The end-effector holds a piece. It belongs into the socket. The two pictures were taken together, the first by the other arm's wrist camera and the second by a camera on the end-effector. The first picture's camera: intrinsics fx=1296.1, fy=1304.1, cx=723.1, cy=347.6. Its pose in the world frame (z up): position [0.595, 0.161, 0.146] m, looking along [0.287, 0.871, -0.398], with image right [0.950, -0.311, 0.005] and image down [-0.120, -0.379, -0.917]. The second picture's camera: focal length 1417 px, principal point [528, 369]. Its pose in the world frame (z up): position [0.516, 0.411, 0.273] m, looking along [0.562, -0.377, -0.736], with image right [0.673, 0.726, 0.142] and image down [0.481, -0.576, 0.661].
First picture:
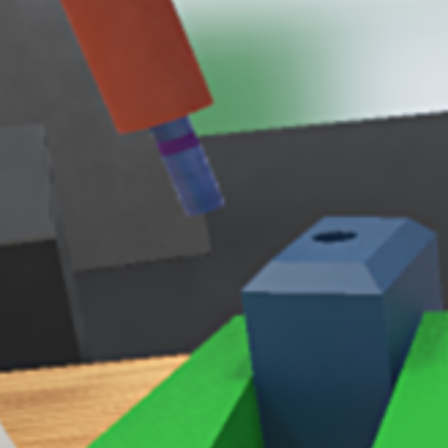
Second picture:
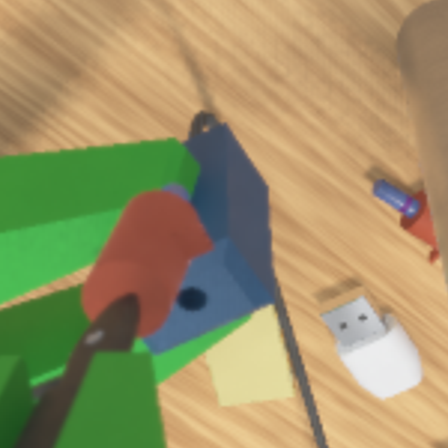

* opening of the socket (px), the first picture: [334, 236]
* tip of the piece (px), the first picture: [205, 209]
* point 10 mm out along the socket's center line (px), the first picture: [324, 143]
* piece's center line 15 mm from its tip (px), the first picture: [151, 79]
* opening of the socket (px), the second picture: [191, 300]
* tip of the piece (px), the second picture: [174, 197]
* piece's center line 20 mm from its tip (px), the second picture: [148, 254]
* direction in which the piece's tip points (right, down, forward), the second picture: [-0.05, -0.47, 0.88]
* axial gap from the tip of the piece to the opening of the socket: 1 mm
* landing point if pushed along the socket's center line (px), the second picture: [175, 195]
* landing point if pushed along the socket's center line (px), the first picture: [206, 214]

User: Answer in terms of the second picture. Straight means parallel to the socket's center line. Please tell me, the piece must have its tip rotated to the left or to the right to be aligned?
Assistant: To the left.

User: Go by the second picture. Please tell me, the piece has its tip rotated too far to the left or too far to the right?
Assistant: Too far to the right.

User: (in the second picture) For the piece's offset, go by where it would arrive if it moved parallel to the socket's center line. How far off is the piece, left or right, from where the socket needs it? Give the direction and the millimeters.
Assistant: 3 mm left

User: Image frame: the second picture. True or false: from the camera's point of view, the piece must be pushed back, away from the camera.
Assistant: True

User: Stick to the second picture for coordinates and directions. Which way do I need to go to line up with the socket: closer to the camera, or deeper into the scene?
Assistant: Deeper into the scene.

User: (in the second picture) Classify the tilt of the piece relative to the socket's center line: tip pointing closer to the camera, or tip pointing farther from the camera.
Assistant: farther

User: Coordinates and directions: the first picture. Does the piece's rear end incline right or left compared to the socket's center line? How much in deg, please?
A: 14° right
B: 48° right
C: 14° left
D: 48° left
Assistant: C

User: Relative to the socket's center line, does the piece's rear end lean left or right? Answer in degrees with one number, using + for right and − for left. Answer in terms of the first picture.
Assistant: -14

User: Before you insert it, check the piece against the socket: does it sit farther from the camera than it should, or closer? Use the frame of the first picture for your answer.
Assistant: Farther
